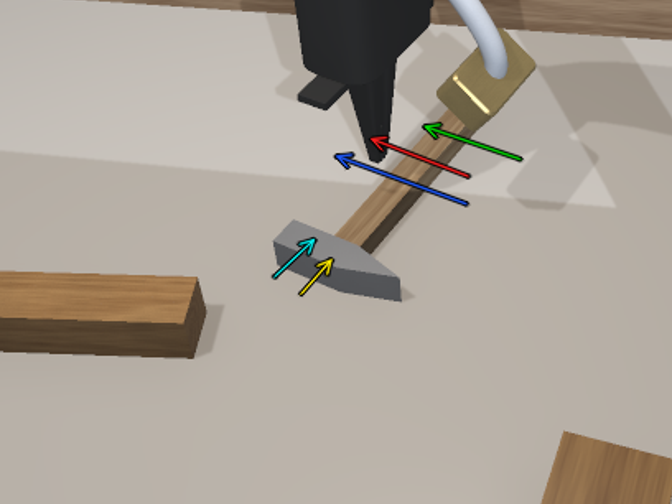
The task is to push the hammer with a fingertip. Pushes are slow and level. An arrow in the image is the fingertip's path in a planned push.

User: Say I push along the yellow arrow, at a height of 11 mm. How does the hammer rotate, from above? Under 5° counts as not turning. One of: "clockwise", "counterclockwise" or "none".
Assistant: none
